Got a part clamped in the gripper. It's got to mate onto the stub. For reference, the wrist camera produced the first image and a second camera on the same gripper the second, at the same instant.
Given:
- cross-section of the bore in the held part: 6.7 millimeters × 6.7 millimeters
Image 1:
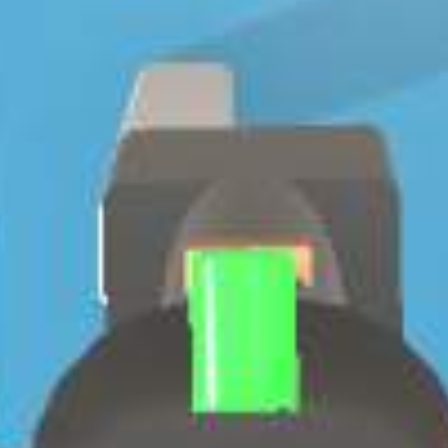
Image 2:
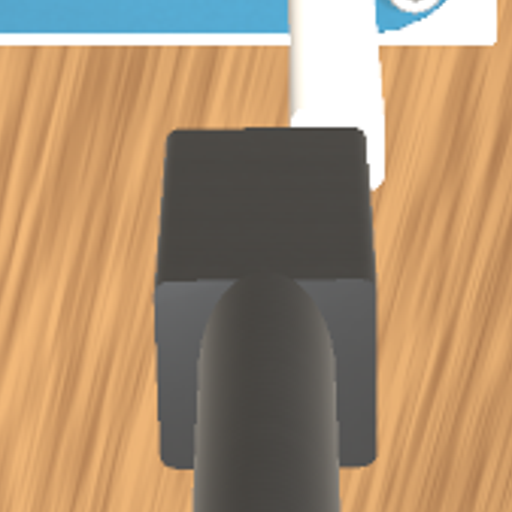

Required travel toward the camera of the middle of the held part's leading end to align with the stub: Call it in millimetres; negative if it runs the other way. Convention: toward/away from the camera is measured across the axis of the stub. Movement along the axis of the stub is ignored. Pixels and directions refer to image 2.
0.6
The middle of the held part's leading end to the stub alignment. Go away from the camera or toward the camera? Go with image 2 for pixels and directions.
Toward
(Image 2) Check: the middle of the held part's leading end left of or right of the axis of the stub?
Left
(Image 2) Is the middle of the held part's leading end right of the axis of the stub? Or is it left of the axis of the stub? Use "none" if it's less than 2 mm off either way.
Left
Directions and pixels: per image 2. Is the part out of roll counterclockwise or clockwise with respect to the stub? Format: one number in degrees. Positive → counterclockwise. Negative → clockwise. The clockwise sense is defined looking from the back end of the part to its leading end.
1
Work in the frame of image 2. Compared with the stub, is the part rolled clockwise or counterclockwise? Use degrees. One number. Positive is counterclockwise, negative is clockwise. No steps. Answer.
1
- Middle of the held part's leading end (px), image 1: (254, 258)
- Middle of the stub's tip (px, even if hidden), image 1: (161, 255)
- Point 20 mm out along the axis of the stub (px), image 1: (149, 323)
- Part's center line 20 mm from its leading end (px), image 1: (253, 329)
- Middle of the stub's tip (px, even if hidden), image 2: (337, 158)
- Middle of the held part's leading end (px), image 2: (267, 214)
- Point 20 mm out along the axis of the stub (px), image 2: (344, 313)
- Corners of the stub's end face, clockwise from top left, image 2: (309, 133), (366, 133), (365, 184), (309, 183)
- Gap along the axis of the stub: 6.3 mm
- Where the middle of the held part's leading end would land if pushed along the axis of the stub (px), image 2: (267, 169)
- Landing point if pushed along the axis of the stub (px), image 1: (254, 239)
